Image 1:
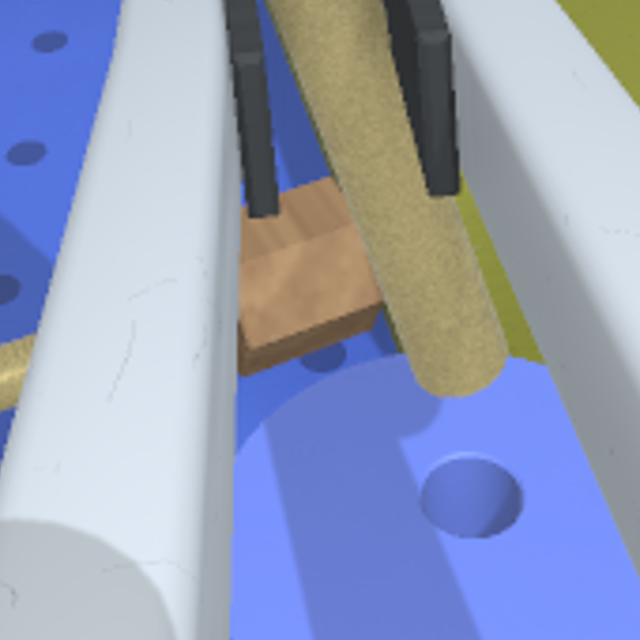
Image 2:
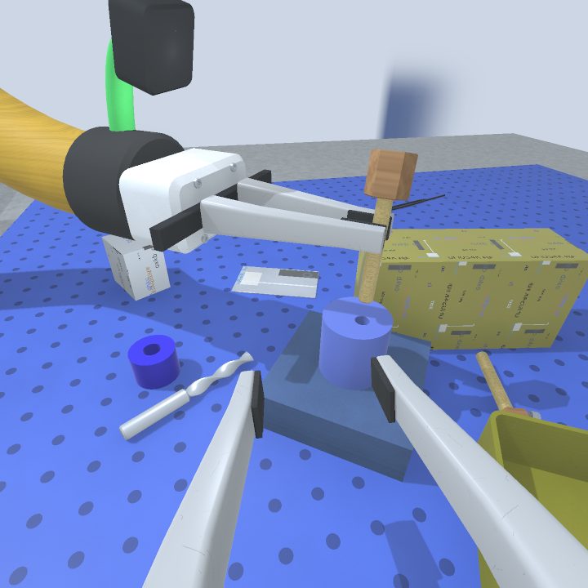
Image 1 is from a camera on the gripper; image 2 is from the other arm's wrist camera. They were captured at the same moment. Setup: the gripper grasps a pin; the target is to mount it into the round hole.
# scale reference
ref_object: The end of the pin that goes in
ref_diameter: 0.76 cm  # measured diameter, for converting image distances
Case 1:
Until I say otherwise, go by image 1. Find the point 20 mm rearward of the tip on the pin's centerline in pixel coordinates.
(385, 160)
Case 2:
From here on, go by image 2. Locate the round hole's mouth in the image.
(362, 320)
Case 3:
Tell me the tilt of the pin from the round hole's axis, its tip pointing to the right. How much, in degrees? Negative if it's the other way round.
-2.3
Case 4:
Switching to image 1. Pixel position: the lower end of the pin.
(462, 365)
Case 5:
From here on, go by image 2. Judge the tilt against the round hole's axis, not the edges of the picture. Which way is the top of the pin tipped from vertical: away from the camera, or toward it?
away
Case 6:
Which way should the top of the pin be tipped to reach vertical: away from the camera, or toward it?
toward
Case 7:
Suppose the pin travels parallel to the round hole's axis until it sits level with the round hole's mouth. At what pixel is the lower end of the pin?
(362, 320)
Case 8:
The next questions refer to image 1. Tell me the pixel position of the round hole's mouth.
(471, 494)
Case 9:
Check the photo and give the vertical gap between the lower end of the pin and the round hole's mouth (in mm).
12.6
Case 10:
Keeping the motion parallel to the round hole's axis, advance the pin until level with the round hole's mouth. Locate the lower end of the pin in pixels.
(471, 494)
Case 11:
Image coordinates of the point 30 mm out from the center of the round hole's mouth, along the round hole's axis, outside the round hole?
(449, 175)
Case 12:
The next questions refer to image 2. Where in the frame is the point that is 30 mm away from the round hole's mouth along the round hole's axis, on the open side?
(369, 272)
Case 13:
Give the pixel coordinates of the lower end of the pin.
(365, 301)
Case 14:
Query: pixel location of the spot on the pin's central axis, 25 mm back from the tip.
(374, 254)
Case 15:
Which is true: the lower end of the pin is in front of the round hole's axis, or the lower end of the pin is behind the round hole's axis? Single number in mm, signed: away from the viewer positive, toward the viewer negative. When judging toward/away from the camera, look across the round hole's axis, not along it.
0.0
